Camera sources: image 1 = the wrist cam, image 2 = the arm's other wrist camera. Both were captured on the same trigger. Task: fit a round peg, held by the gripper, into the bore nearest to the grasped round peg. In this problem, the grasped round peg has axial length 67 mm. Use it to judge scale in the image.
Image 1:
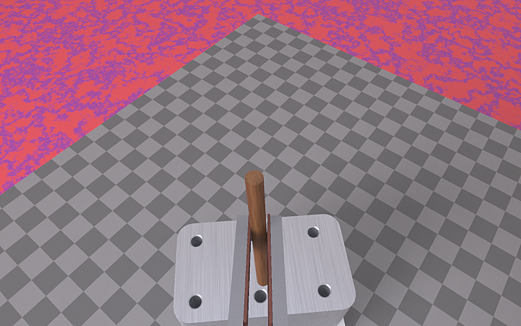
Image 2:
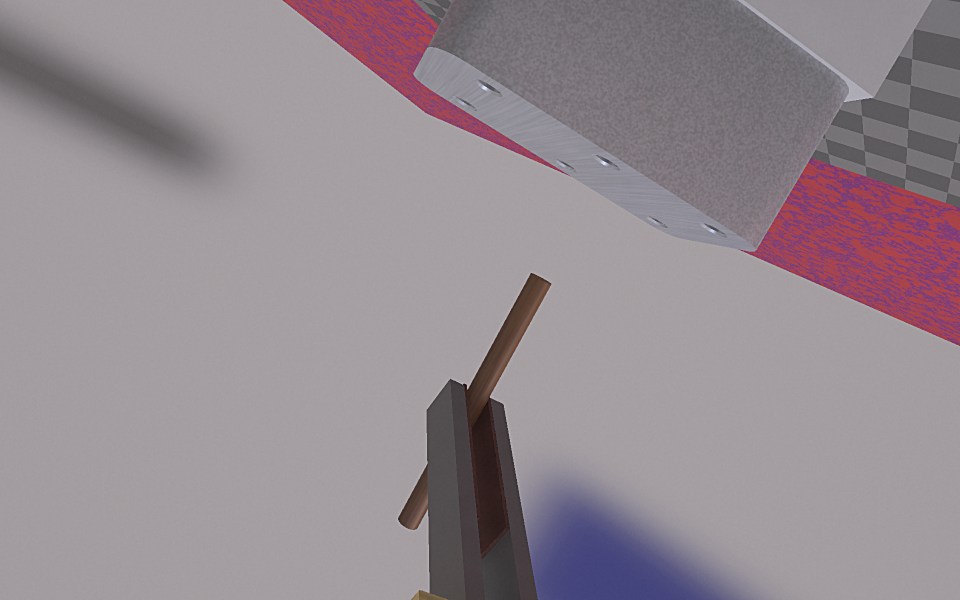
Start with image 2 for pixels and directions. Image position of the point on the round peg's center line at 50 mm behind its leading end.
(440, 463)
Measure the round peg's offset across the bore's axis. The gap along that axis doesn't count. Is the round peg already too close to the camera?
Yes
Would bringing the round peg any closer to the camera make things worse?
Yes
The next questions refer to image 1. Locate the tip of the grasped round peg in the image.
(263, 280)
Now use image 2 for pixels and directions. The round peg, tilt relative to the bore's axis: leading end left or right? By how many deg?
left, 1°
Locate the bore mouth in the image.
(606, 162)
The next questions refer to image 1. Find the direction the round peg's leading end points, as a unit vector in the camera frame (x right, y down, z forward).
[0.04, 0.66, 0.75]
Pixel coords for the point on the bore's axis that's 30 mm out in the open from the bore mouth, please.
(261, 273)
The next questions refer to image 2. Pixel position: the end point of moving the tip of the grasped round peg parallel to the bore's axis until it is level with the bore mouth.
(608, 160)
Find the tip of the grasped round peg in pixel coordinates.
(541, 278)
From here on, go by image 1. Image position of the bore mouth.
(260, 295)
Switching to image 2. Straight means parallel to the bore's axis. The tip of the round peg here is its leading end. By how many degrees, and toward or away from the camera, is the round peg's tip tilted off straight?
5 degrees, toward the camera.
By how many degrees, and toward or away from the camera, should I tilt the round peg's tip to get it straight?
5 degrees, away from the camera.
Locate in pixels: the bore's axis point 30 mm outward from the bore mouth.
(540, 277)
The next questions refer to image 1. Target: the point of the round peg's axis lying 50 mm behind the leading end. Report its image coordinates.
(257, 212)
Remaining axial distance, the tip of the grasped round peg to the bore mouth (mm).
30.1 mm
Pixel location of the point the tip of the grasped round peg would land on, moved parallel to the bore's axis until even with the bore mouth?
(262, 301)
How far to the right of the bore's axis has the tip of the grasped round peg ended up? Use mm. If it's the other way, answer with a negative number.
+1.0
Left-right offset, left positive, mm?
-1.0 mm
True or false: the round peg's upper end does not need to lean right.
false
